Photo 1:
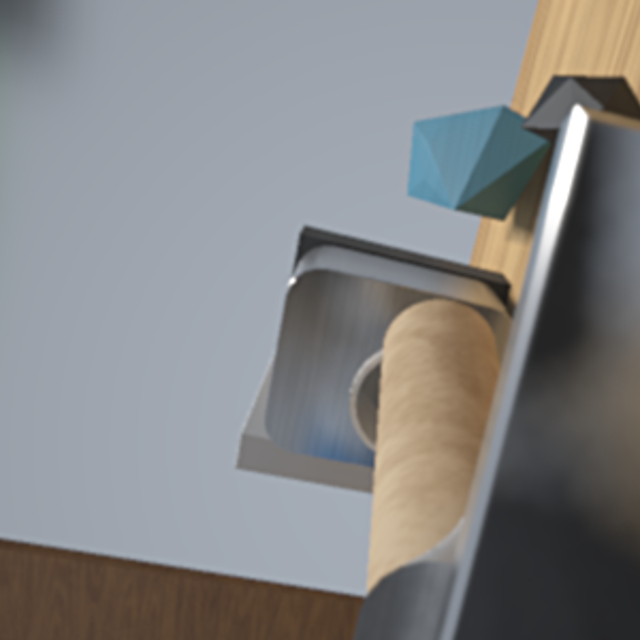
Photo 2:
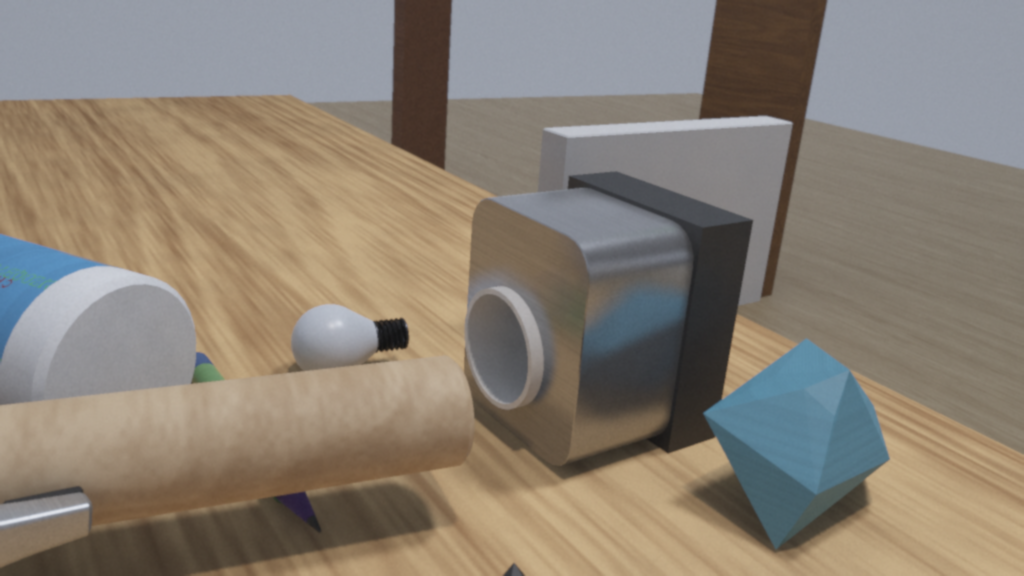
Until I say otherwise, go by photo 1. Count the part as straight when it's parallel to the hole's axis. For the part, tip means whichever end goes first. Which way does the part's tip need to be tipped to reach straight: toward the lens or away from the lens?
Away from the lens, by 11°.

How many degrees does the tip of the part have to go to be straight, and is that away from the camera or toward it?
11°, away from the camera

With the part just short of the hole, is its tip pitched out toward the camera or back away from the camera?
Out toward the camera

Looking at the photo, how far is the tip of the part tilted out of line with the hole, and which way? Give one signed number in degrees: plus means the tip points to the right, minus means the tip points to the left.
4°

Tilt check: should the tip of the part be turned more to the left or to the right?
left

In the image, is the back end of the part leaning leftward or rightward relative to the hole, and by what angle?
Leftward, 4°

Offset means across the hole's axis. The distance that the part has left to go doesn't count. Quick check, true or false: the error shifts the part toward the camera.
True

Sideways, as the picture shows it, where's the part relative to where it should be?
Too far right

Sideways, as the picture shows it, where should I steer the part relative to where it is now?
Further left

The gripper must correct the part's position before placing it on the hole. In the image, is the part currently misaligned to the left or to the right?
To the right
